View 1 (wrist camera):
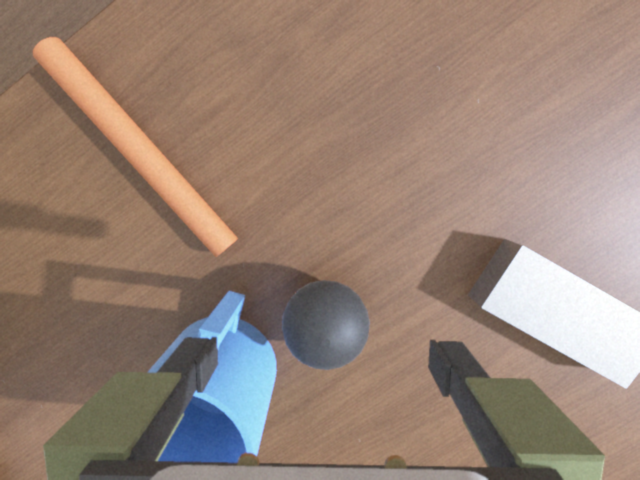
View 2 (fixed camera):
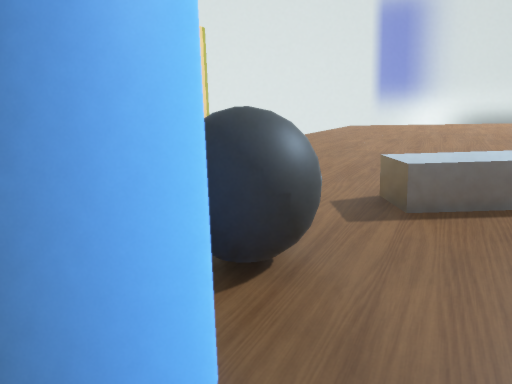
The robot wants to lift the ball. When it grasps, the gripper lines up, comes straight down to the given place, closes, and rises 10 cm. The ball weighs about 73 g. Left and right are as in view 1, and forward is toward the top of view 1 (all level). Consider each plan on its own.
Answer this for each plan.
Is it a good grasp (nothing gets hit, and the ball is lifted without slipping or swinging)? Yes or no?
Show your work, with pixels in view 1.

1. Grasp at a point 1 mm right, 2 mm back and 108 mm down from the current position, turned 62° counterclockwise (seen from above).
Open fingertips: [295, 337] and [357, 227]
Their height above the table: 32 mm
Way in: a finger hits the ball at [300, 355].
Answer: No

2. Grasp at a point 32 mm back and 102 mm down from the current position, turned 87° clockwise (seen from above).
Open fingertips: [321, 265] and [326, 387]
Their height above the table: 38 mm
Way in: clear.
The fingers overlap it by 23 mm from their tips.
Width at the pads: 59 mm
Once gripped, the pads press on it about 10° from head-on.
Weight: about 73 g
Center of mass: [325, 324], 2 mm horizontally from the middle of where it's gripped
The pads can hold that.
Answer: Yes

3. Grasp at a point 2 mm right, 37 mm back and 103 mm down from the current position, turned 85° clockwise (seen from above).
Open fingertips: [321, 272] and [331, 393]
Their height above the table: 38 mm
Way in: clear.
The fingers overlap it by 24 mm from their tips.
Width at the pads: 59 mm
Once gripped, the pads press on it about 10° from head-on.
Weight: about 73 g
Center of mass: [325, 324], 1 mm horizontally from the middle of where it's gripped
The pads can hold that.
Answer: Yes
